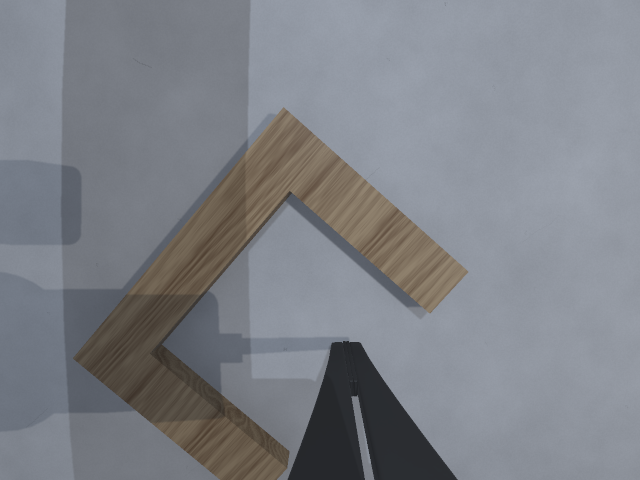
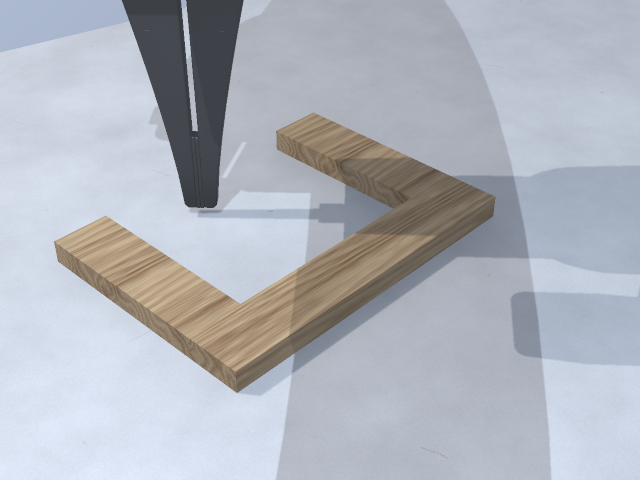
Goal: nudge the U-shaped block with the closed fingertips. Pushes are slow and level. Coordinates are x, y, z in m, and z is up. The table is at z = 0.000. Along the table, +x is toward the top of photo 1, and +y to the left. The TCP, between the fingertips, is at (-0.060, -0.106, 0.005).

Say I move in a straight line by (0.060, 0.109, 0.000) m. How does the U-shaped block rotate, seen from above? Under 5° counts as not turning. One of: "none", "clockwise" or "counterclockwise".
none

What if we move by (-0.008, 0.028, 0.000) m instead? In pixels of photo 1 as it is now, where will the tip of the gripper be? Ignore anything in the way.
(293, 360)

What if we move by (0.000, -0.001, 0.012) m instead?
(350, 357)
